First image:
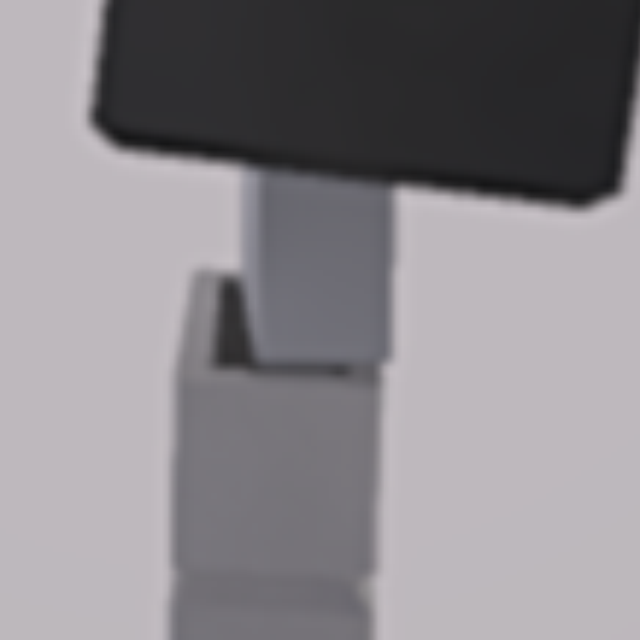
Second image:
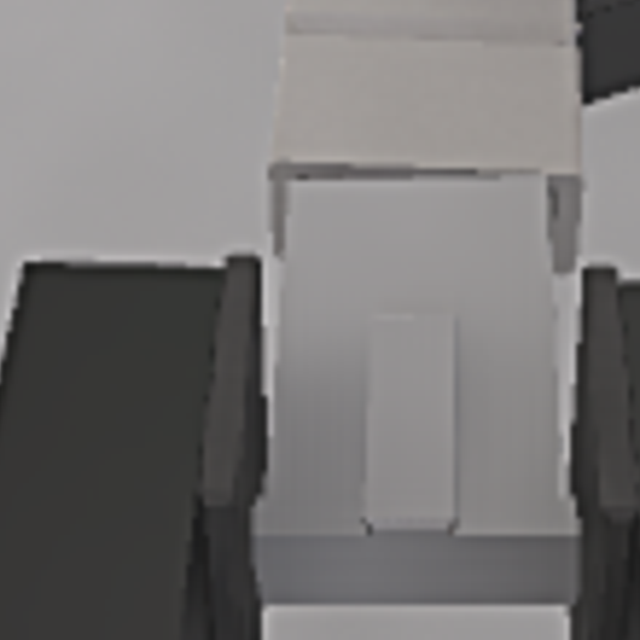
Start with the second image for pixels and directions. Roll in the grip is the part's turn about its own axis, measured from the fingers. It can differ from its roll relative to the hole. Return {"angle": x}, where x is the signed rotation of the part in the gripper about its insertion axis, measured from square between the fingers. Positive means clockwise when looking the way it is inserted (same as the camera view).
{"angle": -5}

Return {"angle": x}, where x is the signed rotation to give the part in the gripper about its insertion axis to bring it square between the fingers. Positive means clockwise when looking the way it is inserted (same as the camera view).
{"angle": 5}

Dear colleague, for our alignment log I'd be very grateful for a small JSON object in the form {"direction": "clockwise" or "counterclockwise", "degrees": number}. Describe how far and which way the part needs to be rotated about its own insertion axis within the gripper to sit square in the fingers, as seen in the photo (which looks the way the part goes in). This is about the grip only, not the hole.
{"direction": "clockwise", "degrees": 5}

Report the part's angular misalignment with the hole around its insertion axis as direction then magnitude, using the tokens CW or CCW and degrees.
CCW 5

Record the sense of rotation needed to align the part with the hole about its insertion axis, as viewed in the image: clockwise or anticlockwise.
clockwise

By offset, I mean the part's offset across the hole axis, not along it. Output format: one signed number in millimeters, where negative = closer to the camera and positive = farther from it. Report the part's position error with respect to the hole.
-2

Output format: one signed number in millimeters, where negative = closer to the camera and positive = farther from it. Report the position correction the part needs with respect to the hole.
2

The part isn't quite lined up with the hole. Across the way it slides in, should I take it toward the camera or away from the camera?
away
